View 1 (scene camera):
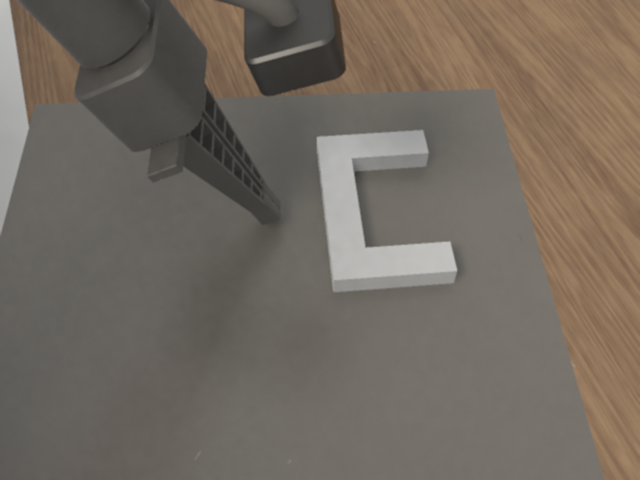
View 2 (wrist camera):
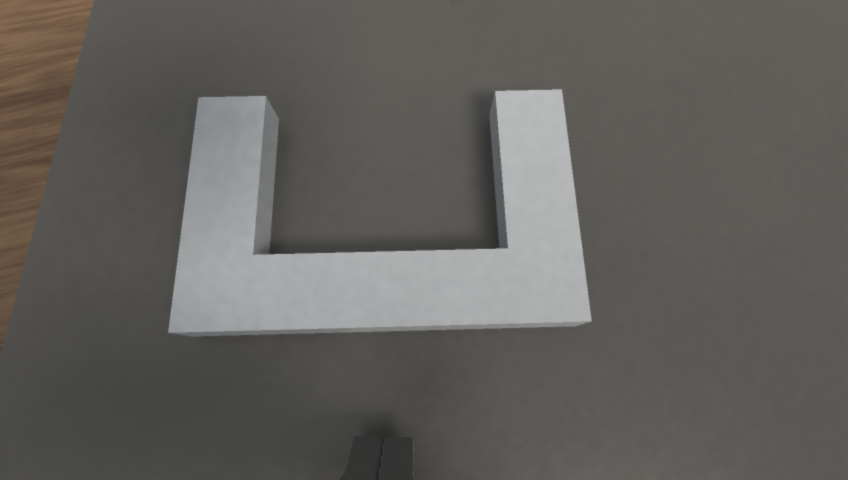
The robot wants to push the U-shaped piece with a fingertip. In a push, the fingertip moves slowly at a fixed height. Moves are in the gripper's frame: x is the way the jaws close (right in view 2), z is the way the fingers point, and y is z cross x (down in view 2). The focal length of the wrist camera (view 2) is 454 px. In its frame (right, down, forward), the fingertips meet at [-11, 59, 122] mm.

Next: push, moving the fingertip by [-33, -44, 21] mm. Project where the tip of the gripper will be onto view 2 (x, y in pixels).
[280, 276]

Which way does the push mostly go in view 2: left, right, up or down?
up

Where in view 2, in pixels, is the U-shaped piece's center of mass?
[382, 235]

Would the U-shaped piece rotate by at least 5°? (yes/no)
yes
